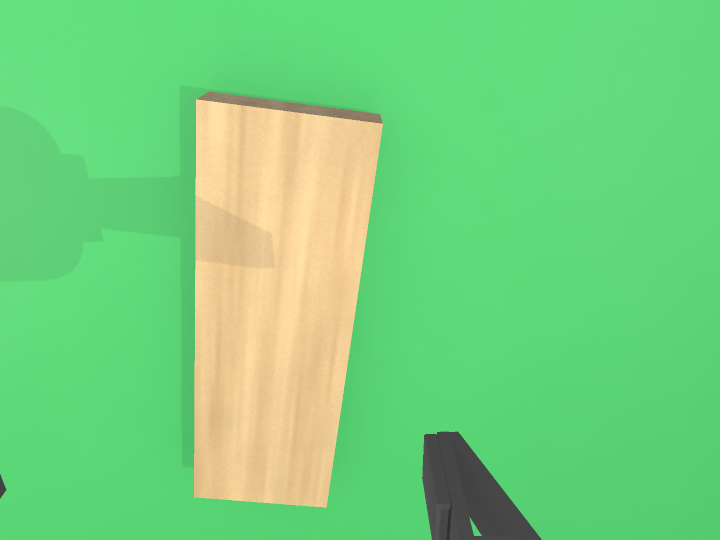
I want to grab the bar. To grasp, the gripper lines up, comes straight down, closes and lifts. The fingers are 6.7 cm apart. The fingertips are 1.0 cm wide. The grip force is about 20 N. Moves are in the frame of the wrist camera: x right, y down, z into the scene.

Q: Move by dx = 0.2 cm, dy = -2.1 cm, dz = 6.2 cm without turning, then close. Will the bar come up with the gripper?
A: No
